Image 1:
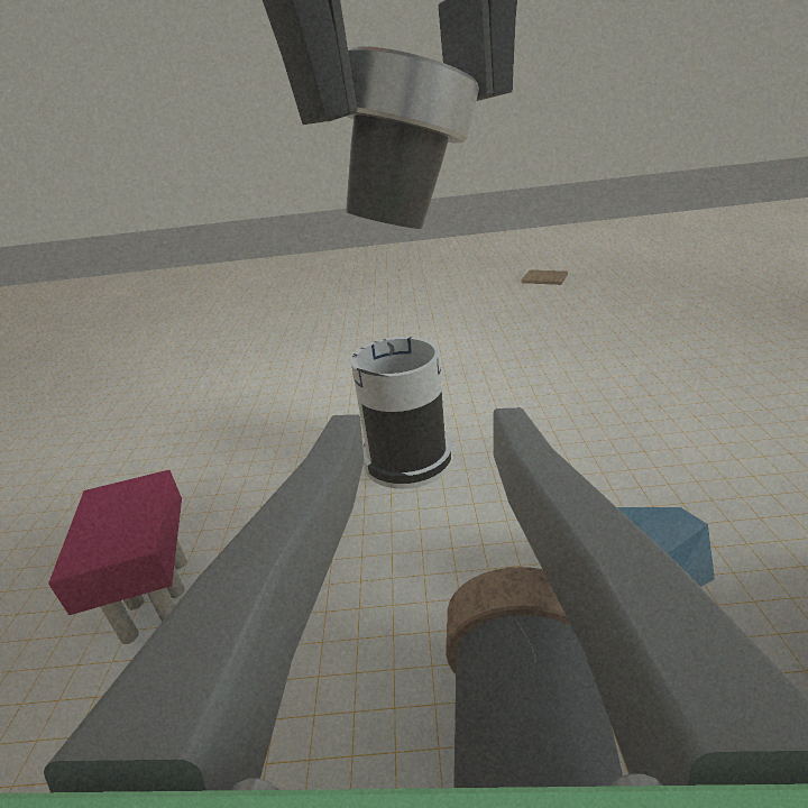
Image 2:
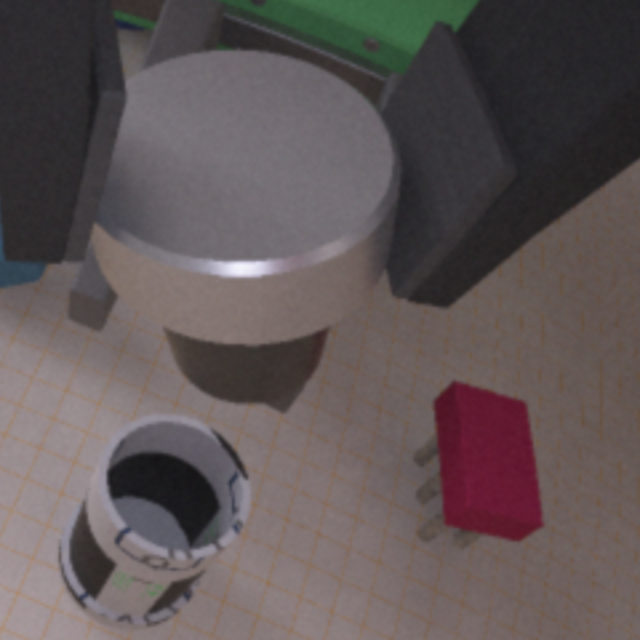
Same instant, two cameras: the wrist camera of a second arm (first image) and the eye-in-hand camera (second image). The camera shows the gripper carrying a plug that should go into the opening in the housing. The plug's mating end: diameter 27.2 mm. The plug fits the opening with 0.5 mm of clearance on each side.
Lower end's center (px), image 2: (246, 337)
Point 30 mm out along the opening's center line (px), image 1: (385, 272)
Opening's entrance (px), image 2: (175, 483)
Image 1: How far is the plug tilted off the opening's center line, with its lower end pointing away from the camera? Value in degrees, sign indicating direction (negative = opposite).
-7
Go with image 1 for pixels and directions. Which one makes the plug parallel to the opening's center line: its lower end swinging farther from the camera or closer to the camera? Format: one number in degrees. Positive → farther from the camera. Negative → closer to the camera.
+7
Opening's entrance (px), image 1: (395, 355)
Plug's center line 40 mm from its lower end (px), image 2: (234, 143)
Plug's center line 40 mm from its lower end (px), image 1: (412, 69)
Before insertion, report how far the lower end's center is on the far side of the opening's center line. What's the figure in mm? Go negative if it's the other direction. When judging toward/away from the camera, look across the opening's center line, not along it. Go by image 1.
-3
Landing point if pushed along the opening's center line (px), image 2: (172, 468)
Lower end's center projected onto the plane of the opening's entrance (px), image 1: (400, 358)
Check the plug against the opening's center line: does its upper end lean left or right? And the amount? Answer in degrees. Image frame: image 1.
Right, 18°
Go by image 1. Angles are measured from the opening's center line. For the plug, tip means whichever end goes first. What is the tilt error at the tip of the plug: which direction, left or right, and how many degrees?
Left, 18°
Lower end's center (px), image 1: (384, 219)
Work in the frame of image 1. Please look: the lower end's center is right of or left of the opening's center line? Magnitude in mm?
Right, 2 mm
